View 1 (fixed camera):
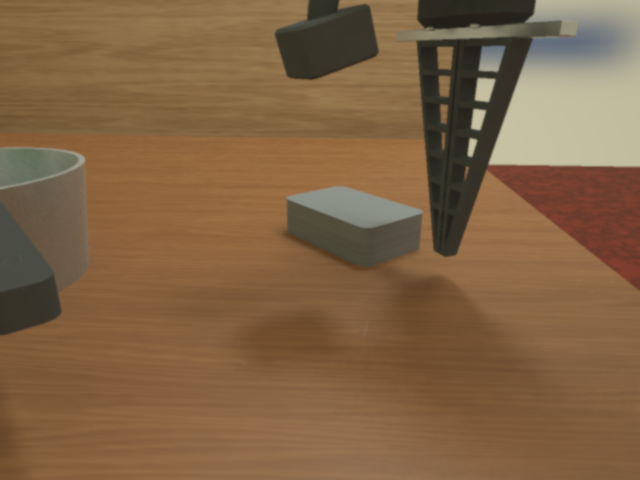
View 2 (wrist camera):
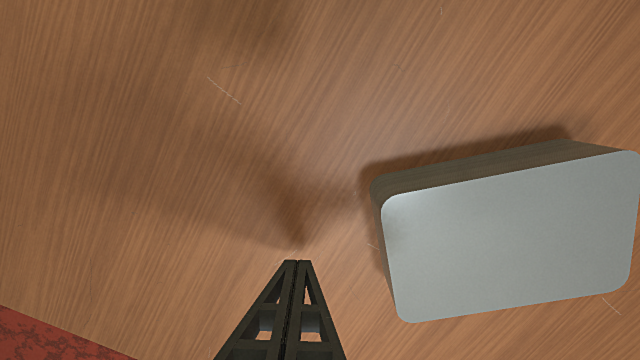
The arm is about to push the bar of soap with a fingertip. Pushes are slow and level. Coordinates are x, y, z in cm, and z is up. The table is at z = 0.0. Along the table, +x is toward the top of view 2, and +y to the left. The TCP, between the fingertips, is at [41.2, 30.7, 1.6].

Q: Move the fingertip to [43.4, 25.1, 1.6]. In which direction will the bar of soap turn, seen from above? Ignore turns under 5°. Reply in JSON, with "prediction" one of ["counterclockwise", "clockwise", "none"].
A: {"prediction": "clockwise"}
